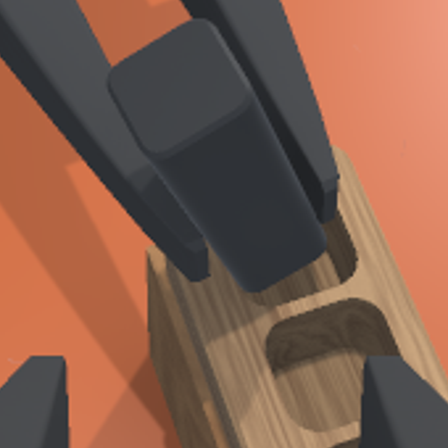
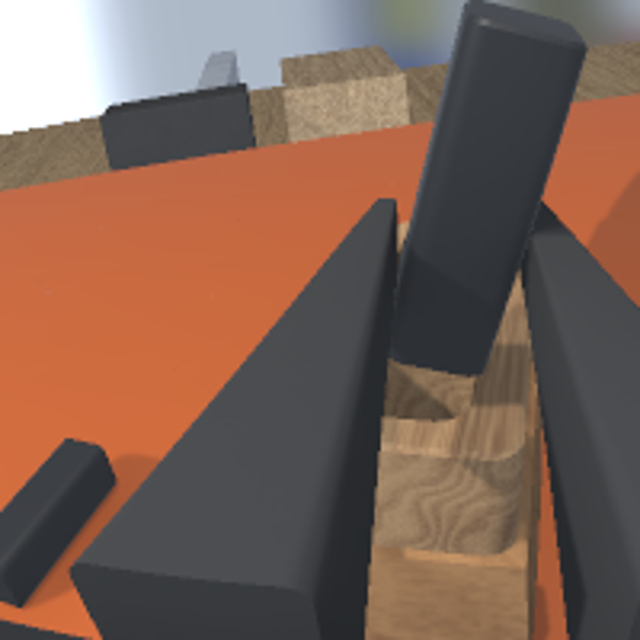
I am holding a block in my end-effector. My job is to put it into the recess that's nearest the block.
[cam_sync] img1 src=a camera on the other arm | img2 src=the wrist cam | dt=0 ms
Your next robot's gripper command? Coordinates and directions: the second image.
Swing the block's tail end 13.5° left, pivoting on its tip. Turn it 7.3° clockwise, as seen from its tail end. Shift the block 4.9 mm left. Then guide it straight in.
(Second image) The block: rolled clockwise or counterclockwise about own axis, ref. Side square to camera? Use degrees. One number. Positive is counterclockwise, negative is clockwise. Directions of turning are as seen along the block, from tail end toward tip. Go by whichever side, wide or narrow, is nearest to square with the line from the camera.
8.1
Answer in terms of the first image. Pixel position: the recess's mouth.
(287, 243)
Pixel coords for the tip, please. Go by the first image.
(268, 237)
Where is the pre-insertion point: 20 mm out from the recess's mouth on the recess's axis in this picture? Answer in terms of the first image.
(288, 197)
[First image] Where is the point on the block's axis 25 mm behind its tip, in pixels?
(239, 188)
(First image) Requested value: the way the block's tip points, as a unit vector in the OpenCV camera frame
[0.27, 0.29, 0.92]
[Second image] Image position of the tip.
(434, 342)
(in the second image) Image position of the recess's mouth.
(411, 378)
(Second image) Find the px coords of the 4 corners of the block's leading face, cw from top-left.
(392, 308), (478, 325), (481, 379), (385, 361)
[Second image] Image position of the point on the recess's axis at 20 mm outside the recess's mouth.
(408, 295)
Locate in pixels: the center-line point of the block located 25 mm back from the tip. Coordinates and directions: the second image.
(465, 235)
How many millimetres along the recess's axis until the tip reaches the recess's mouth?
8.6 mm
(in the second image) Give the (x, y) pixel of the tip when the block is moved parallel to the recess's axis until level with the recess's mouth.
(434, 376)
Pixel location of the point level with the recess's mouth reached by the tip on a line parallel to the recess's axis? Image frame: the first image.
(268, 255)
